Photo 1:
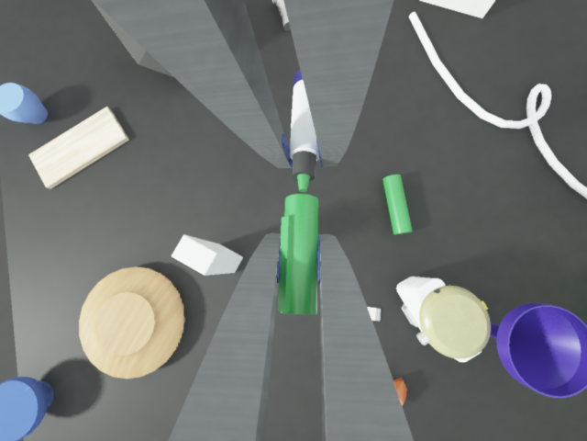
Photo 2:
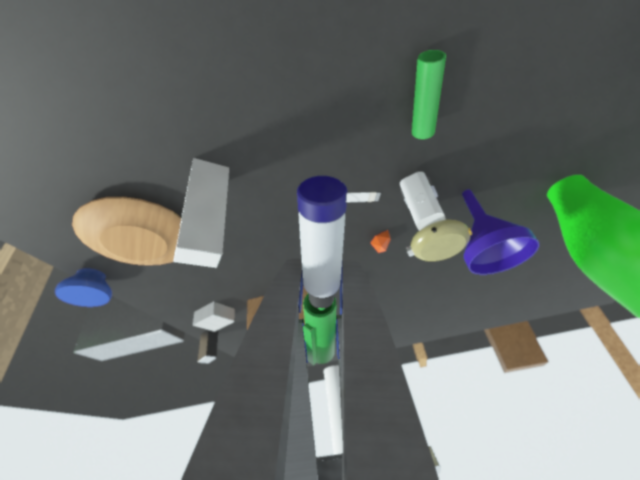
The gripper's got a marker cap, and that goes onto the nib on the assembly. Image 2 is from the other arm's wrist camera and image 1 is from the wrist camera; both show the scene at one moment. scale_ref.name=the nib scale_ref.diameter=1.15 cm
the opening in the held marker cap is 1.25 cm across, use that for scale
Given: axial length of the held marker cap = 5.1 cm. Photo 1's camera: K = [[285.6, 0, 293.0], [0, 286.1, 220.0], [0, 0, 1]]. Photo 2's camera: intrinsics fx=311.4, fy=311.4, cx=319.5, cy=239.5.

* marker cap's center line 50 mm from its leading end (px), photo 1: [298, 311]
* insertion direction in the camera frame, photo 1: [0.05, -0.95, 0.29]
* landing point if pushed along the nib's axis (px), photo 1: [302, 193]
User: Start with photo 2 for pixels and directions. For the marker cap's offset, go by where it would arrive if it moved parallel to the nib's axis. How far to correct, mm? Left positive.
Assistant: -1 mm
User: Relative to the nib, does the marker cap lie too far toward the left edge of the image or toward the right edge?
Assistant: It lies too far toward the left edge.
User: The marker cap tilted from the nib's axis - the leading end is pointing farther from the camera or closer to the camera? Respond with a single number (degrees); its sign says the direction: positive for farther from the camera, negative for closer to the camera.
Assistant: -1.4
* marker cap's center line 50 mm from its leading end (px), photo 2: [321, 349]
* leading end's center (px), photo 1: [301, 199]
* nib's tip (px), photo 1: [303, 190]
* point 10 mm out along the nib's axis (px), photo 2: [321, 318]
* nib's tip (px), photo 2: [321, 306]
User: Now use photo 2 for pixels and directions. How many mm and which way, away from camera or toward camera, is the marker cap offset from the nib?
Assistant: 4 mm away from the camera.
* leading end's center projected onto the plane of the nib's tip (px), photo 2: [319, 298]
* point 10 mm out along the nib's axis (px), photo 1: [302, 211]
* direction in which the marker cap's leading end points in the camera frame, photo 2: [-0.02, -0.69, -0.73]
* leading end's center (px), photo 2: [319, 302]
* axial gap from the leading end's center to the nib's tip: 3 mm
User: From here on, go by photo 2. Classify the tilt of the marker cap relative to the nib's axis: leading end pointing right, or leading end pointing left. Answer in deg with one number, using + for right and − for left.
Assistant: -1.1
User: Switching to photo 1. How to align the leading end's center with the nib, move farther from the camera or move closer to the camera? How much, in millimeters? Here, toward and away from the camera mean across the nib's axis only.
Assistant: closer, 4 mm
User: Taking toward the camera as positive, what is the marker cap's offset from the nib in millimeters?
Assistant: -4 mm
